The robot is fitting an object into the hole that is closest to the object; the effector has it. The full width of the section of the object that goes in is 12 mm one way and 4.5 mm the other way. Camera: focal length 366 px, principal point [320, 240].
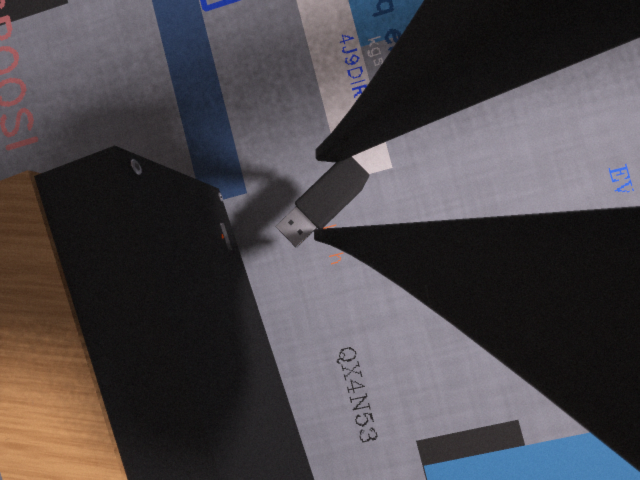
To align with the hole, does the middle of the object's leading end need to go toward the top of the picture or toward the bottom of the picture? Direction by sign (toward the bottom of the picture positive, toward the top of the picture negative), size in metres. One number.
-0.0087
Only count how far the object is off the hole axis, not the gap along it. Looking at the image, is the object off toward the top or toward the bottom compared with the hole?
It's off toward the bottom of the image.
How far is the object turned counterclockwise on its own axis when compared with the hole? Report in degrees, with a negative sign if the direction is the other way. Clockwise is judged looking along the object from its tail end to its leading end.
0
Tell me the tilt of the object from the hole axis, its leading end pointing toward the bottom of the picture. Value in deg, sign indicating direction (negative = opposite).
25
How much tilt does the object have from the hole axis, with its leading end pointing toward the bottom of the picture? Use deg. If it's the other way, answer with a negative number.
25
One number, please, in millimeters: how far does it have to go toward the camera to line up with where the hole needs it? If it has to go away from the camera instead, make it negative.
-14.7 mm
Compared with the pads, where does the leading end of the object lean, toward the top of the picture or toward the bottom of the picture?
down
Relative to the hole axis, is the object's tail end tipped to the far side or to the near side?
far side
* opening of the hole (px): [226, 236]
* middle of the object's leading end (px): [285, 237]
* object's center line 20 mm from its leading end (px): [321, 203]
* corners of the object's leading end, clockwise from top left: [275, 226], [276, 227], [296, 248], [295, 247]
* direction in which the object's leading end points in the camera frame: [-0.72, 0.69, -0.03]
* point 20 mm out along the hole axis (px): [267, 222]
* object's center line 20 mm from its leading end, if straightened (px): [332, 221]
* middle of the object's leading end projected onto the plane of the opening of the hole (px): [222, 259]
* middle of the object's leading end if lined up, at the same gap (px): [284, 216]
